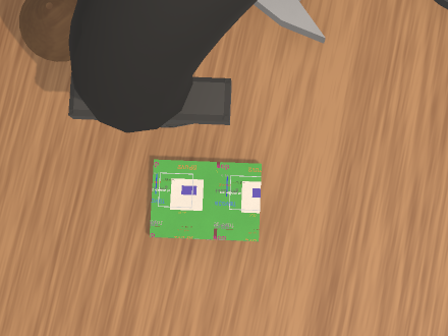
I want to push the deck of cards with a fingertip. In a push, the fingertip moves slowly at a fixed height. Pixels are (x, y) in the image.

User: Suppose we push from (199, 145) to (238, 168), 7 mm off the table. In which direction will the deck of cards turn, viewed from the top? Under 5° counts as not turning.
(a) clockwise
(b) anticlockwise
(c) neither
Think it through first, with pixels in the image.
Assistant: In the image, it goes mostly right.
The center of mass is at (206, 200).
The push's line passes above the center of mass.
Pushing right, above the center of mass, turns it clockwise.
Answer: a
